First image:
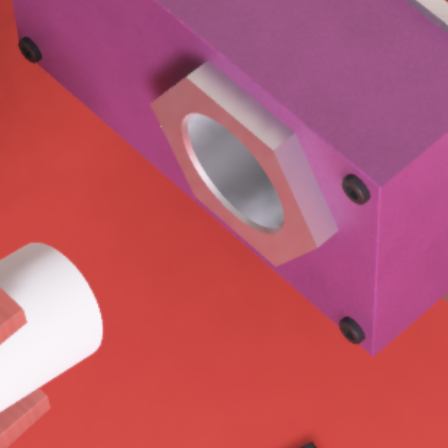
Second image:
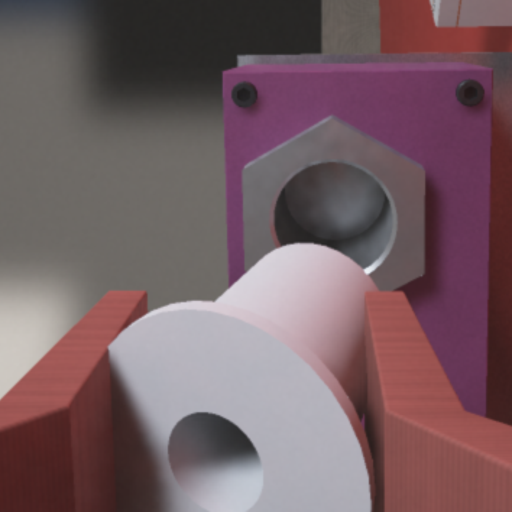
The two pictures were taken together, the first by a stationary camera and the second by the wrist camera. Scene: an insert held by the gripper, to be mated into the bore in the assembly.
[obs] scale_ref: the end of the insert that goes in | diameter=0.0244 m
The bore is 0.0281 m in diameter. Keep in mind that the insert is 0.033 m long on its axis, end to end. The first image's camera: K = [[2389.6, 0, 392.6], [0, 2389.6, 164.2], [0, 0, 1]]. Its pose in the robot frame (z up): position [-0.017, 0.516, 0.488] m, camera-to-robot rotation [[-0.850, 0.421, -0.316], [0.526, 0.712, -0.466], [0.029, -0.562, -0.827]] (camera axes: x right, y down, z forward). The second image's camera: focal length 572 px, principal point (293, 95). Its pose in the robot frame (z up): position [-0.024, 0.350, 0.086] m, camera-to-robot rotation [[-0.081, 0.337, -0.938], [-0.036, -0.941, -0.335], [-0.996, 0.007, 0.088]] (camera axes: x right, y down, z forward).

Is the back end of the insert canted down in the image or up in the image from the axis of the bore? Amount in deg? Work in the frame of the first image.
Up, 6°
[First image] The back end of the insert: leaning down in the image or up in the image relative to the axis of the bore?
Up
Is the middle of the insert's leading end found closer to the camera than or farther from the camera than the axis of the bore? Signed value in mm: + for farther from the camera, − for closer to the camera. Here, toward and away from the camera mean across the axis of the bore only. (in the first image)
-2
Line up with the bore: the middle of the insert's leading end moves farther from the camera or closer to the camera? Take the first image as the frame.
Farther
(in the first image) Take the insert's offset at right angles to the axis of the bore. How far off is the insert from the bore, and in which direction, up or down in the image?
2 mm up
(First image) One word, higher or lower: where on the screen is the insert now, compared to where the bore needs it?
higher
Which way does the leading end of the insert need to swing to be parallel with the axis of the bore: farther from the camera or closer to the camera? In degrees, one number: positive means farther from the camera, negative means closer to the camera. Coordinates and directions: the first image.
-14
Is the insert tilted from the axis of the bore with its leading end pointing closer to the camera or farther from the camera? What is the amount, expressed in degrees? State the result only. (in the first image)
Farther, 14°
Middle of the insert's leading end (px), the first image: (59, 299)
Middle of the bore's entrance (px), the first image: (232, 174)
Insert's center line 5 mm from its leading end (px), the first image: (39, 311)
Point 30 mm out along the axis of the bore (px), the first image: (120, 263)
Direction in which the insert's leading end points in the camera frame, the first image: [0.66, -0.42, 0.62]
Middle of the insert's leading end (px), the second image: (312, 319)
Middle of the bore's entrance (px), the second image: (332, 221)
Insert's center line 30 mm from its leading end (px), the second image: (226, 445)
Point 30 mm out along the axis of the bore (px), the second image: (329, 274)
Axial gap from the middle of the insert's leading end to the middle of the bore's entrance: 45 mm
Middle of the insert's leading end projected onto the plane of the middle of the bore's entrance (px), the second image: (322, 226)
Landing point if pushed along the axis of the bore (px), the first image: (228, 164)
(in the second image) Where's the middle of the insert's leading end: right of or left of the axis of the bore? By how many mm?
Left, 2 mm
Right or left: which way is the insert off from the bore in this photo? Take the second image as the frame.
It's off to the left.
